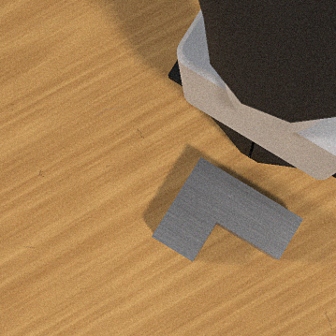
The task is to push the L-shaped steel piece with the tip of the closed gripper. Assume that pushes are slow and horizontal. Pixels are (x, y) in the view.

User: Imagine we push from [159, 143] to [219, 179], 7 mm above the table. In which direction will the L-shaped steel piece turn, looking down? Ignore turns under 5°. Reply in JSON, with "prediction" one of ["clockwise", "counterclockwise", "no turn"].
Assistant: {"prediction": "clockwise"}

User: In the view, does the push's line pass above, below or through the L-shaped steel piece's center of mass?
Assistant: Above it

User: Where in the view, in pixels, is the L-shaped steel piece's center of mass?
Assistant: [223, 215]

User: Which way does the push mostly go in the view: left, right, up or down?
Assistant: right
